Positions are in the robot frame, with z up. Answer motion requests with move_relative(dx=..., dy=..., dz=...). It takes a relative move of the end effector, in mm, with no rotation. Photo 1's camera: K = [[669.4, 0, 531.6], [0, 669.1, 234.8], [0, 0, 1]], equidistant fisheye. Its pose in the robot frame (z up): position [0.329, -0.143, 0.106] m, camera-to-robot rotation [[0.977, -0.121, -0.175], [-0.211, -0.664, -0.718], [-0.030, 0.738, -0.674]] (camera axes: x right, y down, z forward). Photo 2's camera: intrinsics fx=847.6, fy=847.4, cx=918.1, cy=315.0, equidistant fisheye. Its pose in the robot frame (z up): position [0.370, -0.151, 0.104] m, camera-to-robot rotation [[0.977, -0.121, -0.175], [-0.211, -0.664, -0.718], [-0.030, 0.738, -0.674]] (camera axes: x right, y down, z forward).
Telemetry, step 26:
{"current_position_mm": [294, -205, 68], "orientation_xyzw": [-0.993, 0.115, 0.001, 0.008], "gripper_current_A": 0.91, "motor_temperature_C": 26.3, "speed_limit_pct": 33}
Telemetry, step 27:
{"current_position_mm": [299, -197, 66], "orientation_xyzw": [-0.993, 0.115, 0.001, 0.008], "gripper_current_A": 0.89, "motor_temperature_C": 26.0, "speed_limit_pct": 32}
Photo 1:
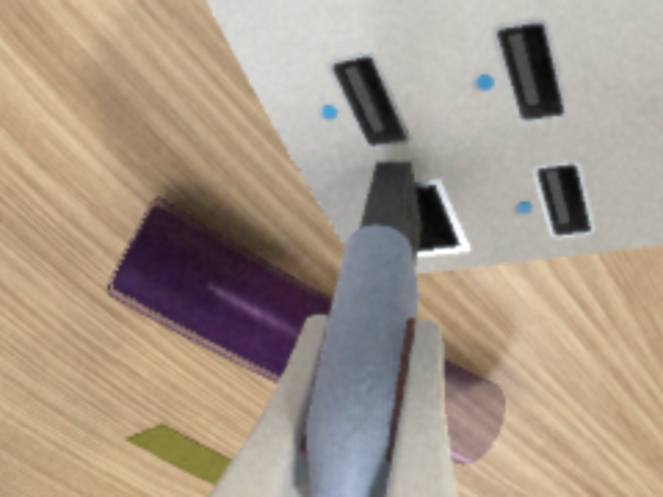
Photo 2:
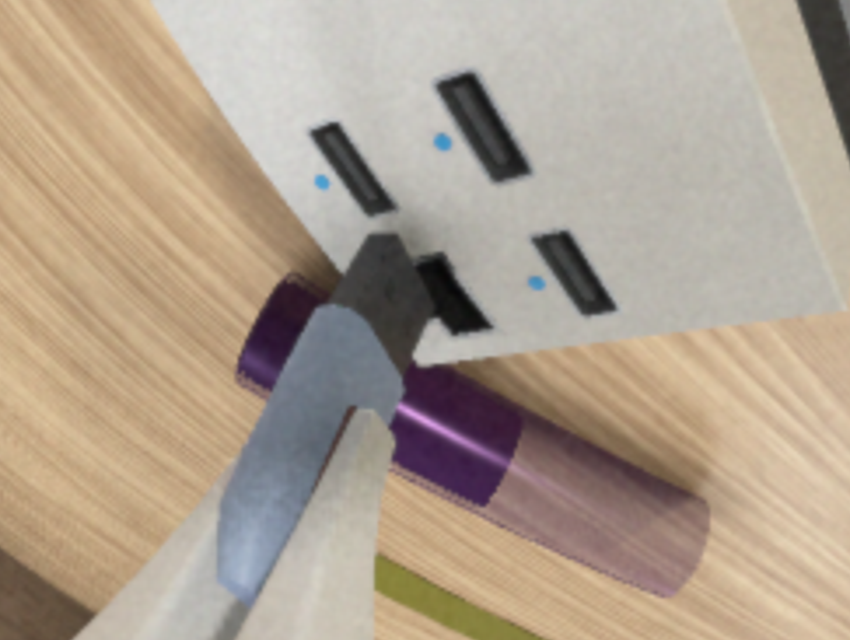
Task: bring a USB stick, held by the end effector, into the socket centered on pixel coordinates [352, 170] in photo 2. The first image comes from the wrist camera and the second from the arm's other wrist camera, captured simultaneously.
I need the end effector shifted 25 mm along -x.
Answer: move_relative(dx=-25, dy=0, dz=0)
